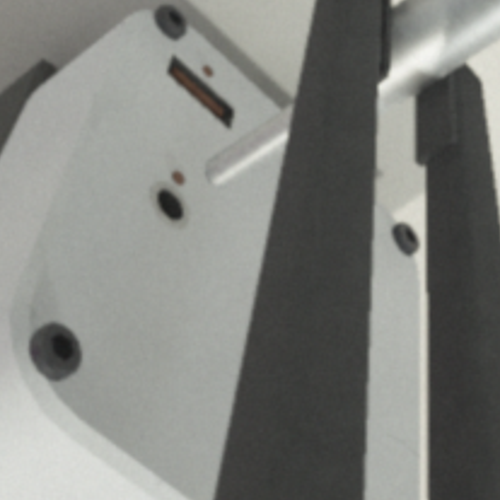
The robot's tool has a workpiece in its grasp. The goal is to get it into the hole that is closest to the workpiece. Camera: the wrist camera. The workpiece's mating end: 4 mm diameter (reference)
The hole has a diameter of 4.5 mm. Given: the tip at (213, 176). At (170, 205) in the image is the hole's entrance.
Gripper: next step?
It's lined up and straight, so push it straight in.
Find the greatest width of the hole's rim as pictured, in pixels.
37
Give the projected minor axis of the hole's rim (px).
21
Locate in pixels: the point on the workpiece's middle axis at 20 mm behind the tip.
(340, 92)
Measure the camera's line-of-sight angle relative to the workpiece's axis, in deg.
58.6
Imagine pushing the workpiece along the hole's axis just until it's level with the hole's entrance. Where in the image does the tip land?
(170, 206)
